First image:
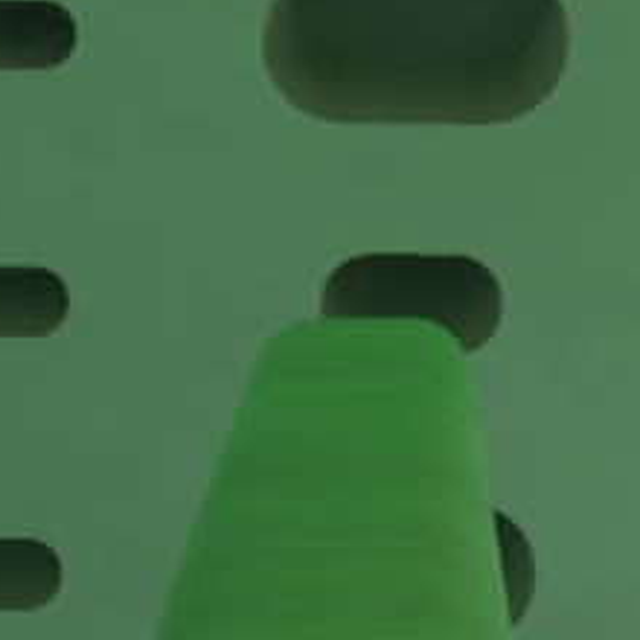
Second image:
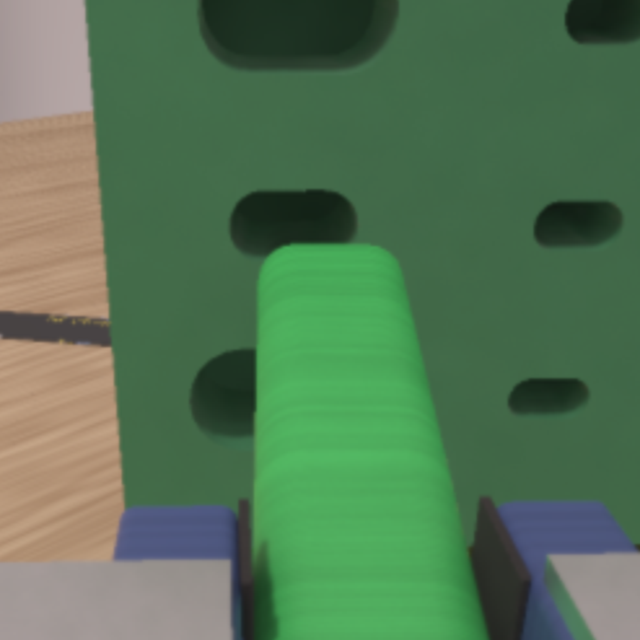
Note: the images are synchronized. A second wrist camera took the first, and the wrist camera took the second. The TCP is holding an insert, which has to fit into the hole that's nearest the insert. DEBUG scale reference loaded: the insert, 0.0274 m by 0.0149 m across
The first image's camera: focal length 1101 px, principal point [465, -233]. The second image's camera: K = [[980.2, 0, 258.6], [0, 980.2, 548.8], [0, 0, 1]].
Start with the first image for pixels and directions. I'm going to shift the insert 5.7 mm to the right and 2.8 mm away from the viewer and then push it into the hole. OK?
No. Swing the insert's tail end 8.7° away from the viewer, pivoting on its tip. Then make that move, and push it straight in.
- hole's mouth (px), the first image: [411, 304]
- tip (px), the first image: [361, 382]
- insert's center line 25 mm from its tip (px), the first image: [352, 469]
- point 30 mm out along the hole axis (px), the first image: [404, 412]
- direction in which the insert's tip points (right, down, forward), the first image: [-0.05, 0.19, 0.98]
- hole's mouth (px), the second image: [293, 226]
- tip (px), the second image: [330, 282]
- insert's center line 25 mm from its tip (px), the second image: [337, 346]
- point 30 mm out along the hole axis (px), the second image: [302, 266]
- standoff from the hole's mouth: 29.1 mm
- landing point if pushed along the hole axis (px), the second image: [318, 242]
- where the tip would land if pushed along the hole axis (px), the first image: [376, 282]

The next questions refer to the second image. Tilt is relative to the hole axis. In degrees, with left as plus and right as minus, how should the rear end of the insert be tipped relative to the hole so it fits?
-1.9°

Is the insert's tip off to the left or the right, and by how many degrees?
The right, 1.9°

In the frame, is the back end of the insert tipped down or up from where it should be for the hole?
down
